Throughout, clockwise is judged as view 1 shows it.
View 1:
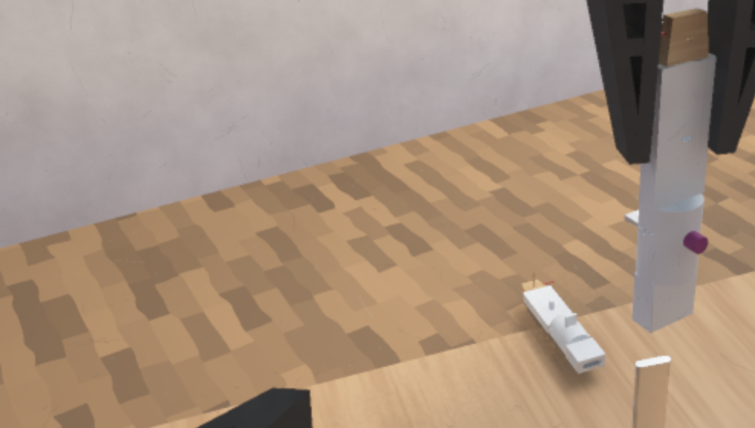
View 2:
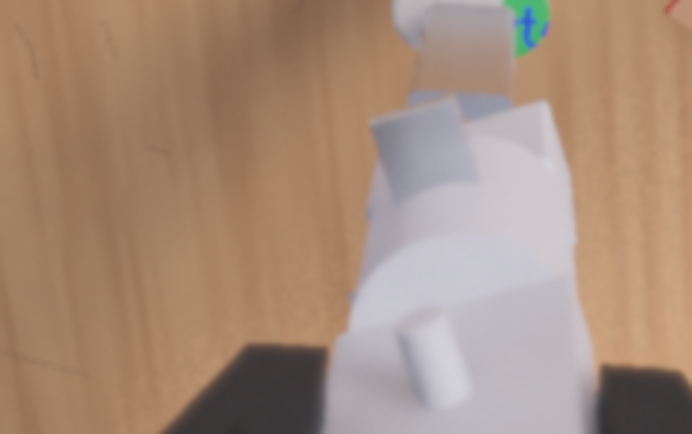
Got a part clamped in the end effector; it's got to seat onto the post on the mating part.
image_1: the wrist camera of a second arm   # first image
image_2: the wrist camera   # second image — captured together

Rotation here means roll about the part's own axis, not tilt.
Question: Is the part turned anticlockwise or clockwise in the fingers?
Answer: anticlockwise
